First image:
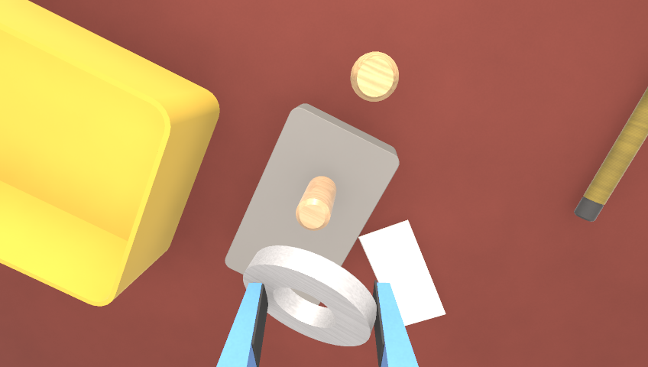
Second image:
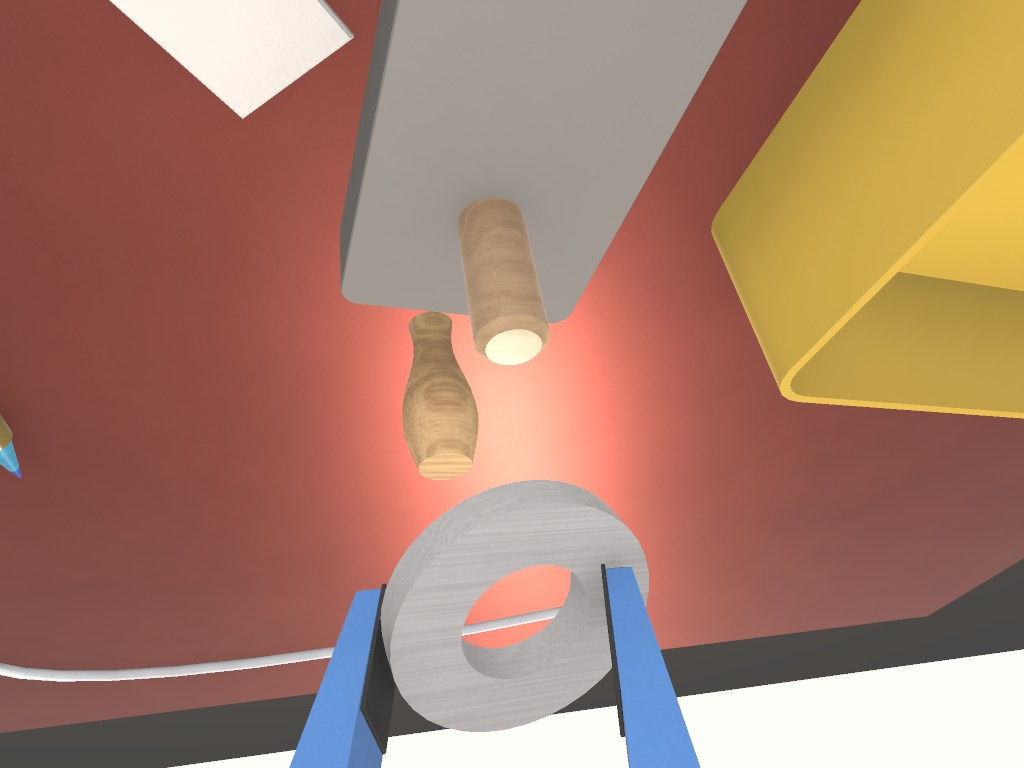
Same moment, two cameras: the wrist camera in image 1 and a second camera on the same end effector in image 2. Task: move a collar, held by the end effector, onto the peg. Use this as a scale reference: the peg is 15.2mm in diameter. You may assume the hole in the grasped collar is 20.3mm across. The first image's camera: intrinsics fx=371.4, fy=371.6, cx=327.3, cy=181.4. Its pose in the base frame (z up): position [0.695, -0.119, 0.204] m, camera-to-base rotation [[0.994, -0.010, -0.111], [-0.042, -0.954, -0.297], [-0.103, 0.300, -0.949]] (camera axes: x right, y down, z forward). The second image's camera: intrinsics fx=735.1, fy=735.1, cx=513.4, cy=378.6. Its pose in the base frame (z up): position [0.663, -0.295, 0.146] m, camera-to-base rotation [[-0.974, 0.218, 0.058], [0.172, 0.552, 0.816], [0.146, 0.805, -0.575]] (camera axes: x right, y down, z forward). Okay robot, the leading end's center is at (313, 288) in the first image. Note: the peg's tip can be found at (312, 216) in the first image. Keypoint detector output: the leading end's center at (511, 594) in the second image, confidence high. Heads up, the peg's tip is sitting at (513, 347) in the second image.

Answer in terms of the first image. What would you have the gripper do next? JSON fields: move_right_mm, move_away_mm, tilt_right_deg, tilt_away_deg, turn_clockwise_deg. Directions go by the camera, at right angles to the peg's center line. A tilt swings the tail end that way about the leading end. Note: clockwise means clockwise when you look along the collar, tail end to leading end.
{"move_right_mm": -7.8, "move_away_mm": -0.7, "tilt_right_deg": 10, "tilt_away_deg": -31, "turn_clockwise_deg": 0}
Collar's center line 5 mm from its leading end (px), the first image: (306, 303)
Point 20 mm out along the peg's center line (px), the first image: (304, 237)
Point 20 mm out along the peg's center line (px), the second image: (529, 434)
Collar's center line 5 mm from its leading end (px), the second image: (523, 615)
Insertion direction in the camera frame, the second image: [-0.15, -0.80, 0.58]
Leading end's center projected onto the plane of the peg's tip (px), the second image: (474, 346)
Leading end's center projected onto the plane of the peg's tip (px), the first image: (329, 223)
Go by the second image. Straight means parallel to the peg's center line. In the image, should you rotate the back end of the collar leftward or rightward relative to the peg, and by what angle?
Leftward, 16°
